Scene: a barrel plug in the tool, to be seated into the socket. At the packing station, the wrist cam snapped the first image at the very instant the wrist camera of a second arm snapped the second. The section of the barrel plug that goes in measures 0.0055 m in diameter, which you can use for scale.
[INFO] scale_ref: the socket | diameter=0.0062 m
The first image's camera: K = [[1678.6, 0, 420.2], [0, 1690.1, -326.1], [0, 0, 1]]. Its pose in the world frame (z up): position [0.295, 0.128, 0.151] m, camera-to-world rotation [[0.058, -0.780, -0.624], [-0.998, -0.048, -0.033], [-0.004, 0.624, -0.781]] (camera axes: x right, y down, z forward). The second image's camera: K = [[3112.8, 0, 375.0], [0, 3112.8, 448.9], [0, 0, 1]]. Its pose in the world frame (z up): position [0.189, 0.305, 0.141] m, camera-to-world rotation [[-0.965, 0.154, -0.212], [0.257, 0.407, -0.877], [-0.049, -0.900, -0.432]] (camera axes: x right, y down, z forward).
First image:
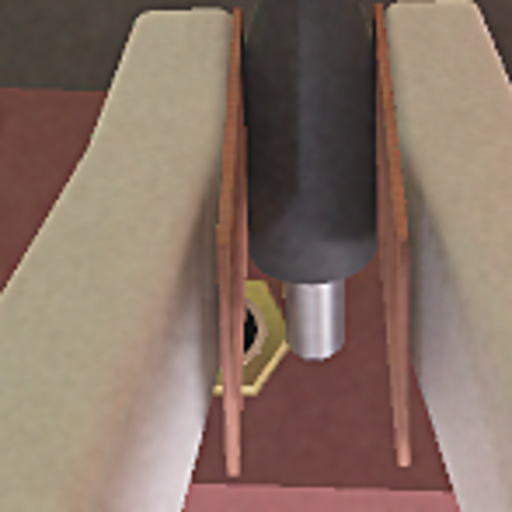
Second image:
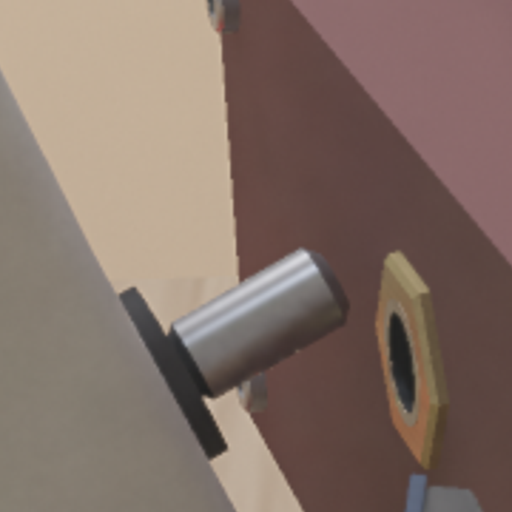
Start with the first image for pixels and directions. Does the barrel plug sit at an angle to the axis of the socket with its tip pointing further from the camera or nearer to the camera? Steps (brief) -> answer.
If it were straight, the barrel plug would be seen about 30° from end-on
It's seen about 52° from end-on
Its back end leans 52 - 30 = 22° further from the camera, so its tip points nearer to the camera
=> Nearer
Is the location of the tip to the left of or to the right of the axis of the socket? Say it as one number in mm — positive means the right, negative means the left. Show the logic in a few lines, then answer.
Tip at (315, 345), socket at (224, 330)
Gap along the axis ≈ 1.9 mm
Pushed straight in, it lands at (315, 356)
Its miss has a component of 90.8 px to the right
Scale that way ≈ 10.65 px/mm
Offset = 90.8 / 10.65 = 8.5 mm
=> 8.5
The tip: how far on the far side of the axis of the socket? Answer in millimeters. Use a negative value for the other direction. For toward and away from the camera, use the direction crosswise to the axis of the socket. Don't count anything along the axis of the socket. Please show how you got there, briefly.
The first image: tip at (315, 345), socket at (224, 330)
The second image: tip at (334, 280), socket at (402, 362)
Let g be the gap along the axis, d the offset away from the first image's camera, and s the offset to the right in the first image
s ≈ 8.5 mm
In the first image it looks -1.9 mm out along the axis: 0.5 g + 0.86 d - 0.04 s = -1.9
In the second image it looks 3.4 mm out along the axis: 0.97 g + 0.08 d + 0.21 s = 3.4
Solving: g = 1.9 mm, d = -2.9 mm
=> -2.9
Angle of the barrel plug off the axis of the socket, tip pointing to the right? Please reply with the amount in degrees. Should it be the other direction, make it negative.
2
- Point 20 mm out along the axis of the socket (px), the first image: (221, 206)
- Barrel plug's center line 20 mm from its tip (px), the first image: (311, 157)
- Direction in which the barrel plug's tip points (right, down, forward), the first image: [0.00, 0.96, 0.29]
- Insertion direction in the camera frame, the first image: [-0.06, 0.78, 0.62]
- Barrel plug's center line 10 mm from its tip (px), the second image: (195, 360)
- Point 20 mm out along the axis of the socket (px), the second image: (74, 412)
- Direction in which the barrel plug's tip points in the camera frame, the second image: [0.86, -0.50, 0.08]
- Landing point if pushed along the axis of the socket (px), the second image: (363, 275)
